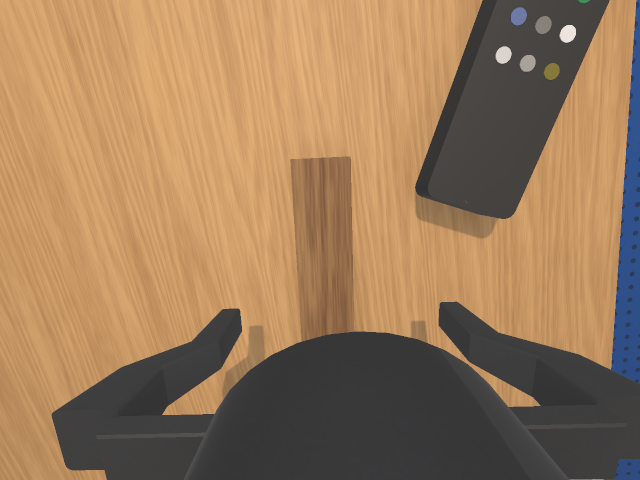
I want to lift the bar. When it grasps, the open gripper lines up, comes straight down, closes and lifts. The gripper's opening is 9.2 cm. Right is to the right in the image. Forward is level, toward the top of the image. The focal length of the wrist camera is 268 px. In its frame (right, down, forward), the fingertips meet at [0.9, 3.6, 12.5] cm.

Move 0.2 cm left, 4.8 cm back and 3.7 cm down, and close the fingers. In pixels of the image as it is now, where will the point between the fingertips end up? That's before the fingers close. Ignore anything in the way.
[331, 359]

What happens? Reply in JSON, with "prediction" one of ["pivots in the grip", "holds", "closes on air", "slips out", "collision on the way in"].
{"prediction": "holds"}

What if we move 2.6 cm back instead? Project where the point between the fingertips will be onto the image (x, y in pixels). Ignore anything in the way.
[338, 366]

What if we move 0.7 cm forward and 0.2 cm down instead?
[339, 301]
